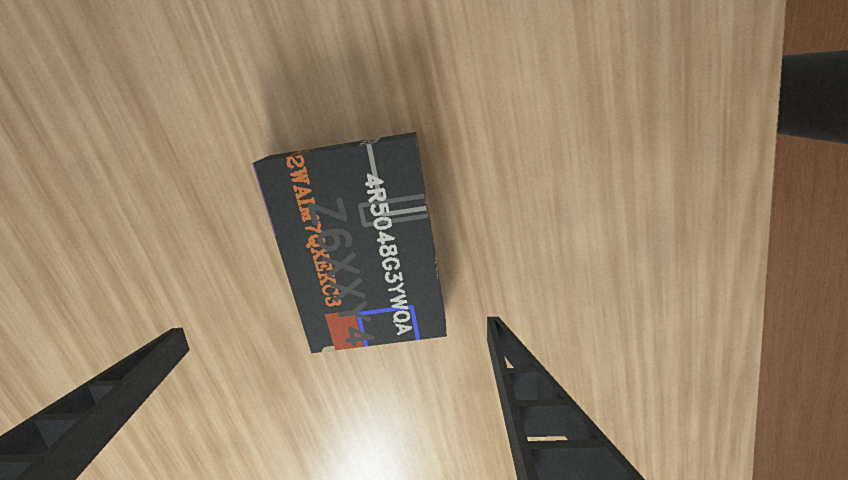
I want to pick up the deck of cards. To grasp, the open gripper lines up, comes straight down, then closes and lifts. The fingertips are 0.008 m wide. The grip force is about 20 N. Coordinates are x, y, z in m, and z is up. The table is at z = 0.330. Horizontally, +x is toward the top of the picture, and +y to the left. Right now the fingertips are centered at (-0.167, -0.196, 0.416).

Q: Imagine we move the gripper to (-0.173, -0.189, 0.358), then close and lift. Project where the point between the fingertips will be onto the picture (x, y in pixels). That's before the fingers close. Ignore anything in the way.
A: (351, 266)

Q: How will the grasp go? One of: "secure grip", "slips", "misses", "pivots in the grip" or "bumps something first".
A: misses

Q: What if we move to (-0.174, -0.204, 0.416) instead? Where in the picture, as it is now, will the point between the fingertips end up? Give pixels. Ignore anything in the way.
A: (365, 354)

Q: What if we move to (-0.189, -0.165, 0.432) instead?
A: (216, 433)

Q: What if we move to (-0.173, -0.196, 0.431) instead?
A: (324, 385)

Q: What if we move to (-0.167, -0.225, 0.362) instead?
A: (433, 257)

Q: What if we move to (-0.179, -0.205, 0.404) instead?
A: (372, 342)

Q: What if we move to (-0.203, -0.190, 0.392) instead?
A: (340, 378)

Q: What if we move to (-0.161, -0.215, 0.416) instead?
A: (398, 317)

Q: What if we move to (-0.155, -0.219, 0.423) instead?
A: (413, 311)
